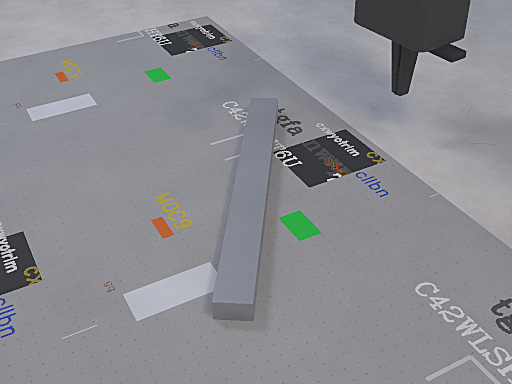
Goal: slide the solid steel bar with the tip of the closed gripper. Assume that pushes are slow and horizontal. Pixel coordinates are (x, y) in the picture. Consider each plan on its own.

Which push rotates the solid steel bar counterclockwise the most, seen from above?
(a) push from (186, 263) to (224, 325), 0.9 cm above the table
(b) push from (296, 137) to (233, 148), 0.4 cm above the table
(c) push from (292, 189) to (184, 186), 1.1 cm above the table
(b)

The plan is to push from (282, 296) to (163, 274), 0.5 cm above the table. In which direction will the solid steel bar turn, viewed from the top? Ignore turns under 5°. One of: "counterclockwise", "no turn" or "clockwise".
clockwise

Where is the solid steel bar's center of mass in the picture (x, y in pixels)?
(251, 187)

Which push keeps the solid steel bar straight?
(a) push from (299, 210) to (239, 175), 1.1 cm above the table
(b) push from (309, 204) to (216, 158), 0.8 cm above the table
(a)

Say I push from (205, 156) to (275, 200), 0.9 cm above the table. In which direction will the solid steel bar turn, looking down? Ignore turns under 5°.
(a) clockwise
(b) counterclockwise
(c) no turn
c

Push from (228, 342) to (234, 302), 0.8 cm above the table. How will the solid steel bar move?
It slides along with almost no turn.

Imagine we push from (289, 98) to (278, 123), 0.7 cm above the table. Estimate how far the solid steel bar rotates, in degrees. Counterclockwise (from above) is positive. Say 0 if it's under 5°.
0

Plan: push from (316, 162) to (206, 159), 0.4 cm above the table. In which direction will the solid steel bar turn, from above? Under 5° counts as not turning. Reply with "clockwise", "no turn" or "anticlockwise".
anticlockwise

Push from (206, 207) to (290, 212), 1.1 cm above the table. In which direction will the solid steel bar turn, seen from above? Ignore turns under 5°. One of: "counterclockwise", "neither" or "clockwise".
counterclockwise

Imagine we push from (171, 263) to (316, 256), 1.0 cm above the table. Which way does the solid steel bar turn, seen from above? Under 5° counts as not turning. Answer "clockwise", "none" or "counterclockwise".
counterclockwise

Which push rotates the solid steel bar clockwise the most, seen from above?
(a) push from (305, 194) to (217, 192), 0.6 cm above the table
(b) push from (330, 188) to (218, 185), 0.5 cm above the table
(a)
